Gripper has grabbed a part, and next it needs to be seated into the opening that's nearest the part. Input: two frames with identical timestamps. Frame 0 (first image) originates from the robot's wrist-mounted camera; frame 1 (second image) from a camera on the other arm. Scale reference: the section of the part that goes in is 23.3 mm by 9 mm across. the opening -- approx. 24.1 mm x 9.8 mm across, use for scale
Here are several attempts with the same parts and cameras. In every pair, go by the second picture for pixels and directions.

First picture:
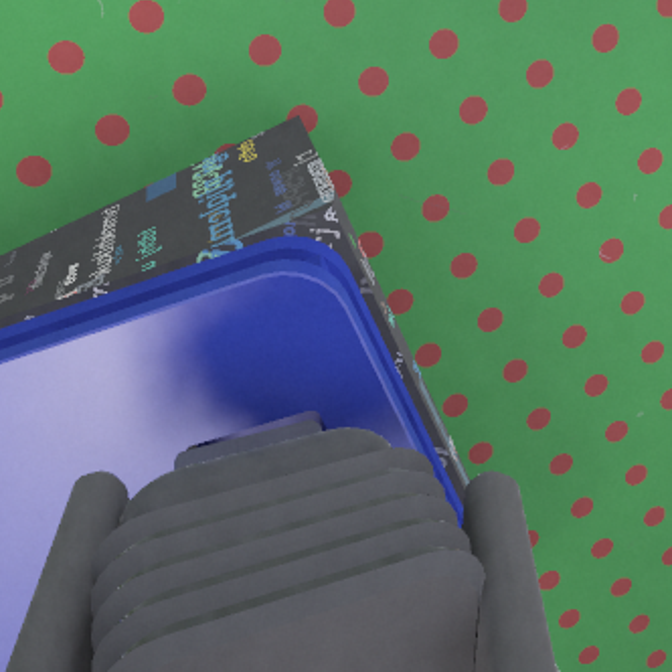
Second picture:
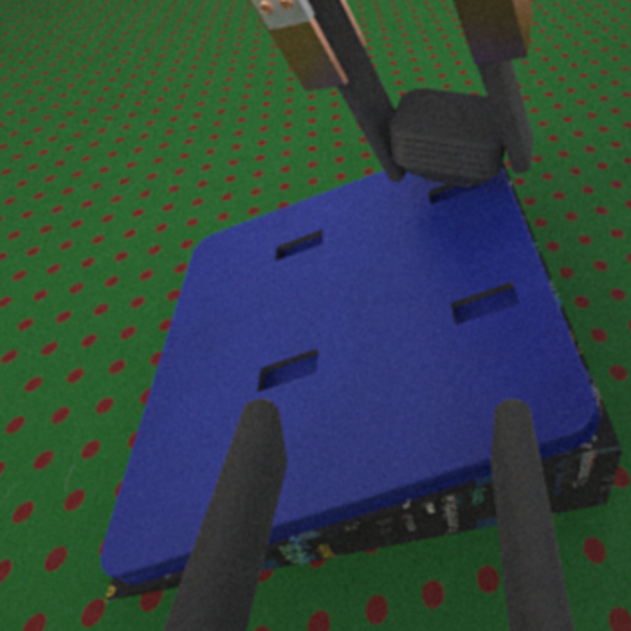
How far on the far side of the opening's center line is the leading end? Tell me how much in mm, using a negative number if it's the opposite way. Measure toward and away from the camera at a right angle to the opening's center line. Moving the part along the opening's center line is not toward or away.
3.6
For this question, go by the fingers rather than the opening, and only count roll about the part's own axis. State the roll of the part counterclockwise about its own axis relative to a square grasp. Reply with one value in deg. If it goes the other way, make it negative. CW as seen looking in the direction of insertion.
0
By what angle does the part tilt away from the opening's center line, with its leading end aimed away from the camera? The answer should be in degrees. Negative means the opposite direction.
9
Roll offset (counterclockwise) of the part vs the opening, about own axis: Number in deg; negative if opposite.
-22
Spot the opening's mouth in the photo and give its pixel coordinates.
(453, 189)
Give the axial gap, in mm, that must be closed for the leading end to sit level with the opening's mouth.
4.3 mm

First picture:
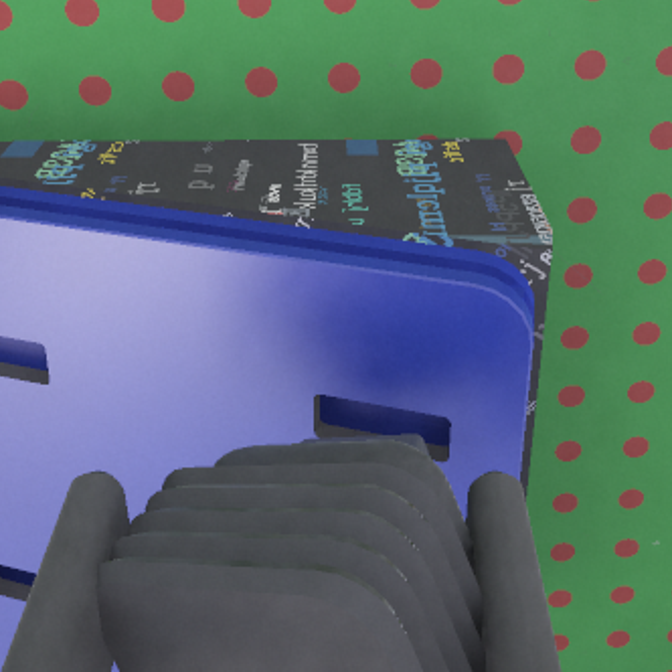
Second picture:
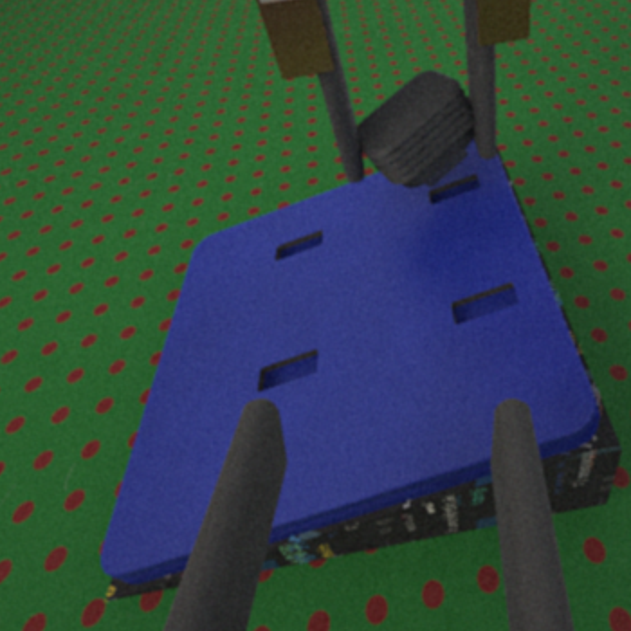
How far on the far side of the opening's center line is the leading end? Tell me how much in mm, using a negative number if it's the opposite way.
3.4
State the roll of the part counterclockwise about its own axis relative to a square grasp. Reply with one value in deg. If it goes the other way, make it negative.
23
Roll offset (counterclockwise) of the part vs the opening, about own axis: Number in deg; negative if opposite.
23
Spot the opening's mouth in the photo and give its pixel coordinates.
(453, 189)
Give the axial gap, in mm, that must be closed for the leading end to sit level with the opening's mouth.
10.5 mm

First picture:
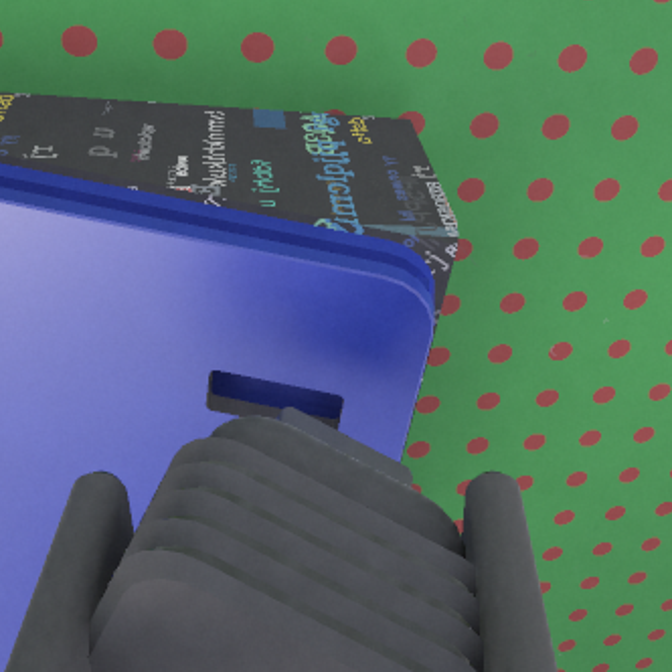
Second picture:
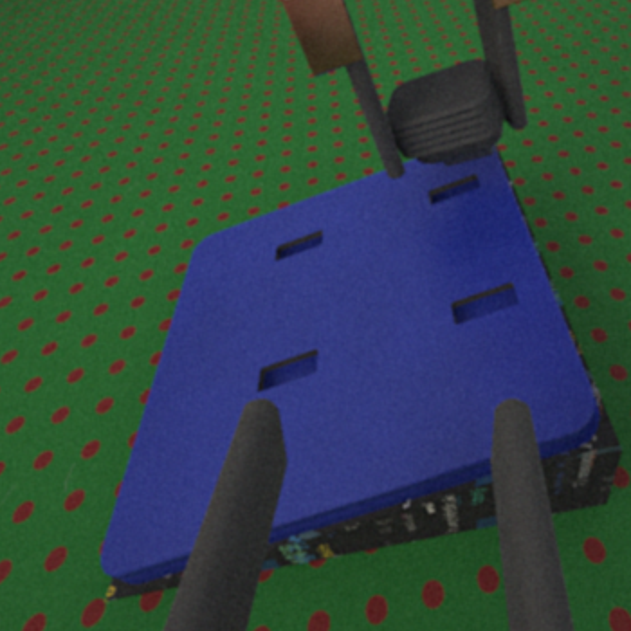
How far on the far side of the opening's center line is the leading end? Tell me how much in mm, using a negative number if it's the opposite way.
4.0
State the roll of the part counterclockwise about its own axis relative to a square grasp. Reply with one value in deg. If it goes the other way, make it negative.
-25
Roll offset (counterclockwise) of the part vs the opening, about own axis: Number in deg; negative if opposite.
-15
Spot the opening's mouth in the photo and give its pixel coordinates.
(453, 189)
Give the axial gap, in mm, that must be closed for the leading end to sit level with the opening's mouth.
11.8 mm

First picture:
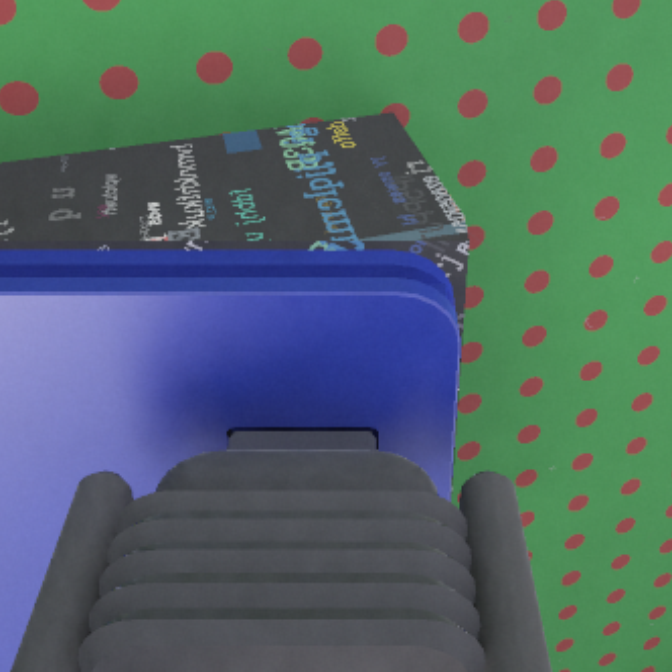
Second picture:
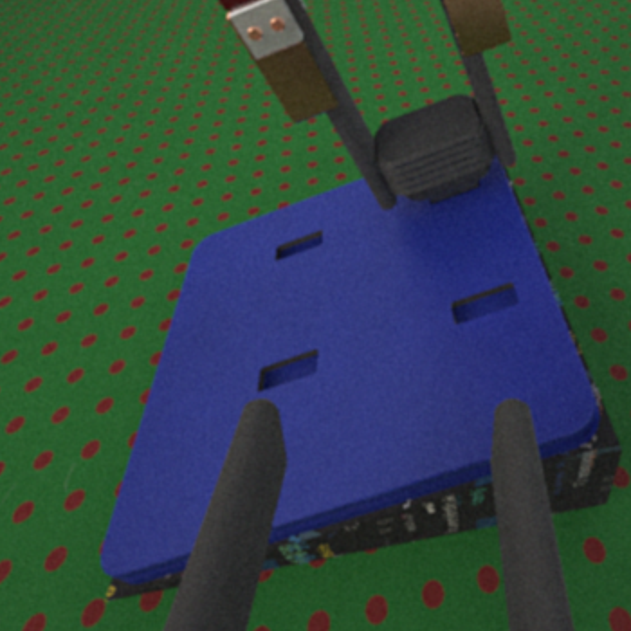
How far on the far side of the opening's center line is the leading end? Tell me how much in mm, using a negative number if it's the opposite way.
0.0
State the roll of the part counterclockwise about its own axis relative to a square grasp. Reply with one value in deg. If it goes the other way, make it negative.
0
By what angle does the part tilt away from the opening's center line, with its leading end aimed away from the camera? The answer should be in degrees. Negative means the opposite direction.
0
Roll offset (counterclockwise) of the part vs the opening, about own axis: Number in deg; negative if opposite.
0
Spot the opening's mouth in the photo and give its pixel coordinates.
(453, 189)
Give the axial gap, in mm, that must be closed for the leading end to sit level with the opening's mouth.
0.2 mm

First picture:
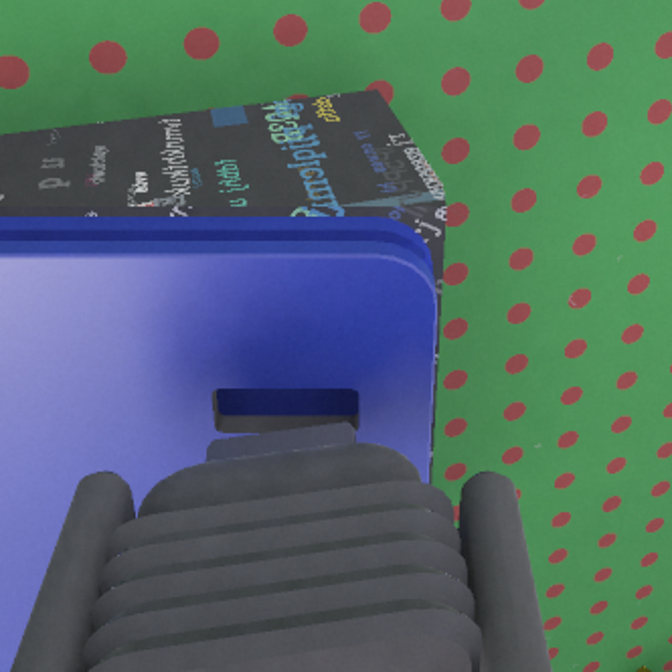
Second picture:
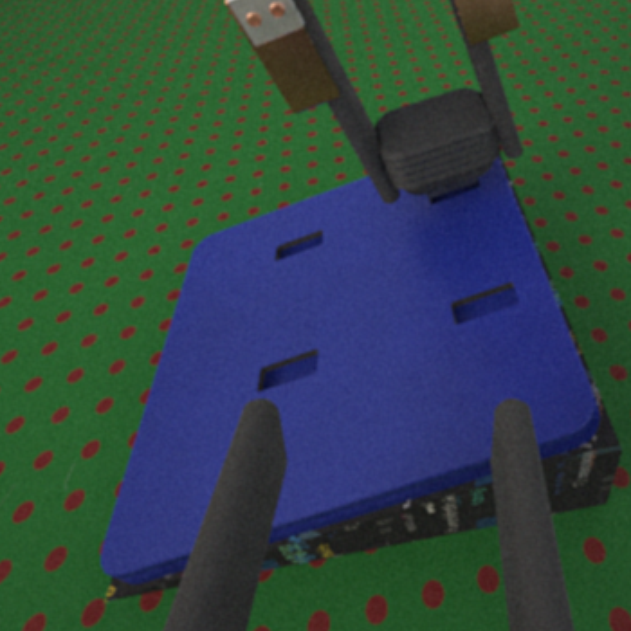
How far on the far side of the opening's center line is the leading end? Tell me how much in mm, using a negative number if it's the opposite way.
-2.3
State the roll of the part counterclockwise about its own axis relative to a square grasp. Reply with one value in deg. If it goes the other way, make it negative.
4
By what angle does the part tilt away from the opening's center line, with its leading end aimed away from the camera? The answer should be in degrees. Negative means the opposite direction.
3
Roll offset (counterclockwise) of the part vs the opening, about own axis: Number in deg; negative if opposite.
4
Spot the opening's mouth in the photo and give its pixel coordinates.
(453, 189)
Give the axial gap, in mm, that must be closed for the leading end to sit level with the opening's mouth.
5.4 mm
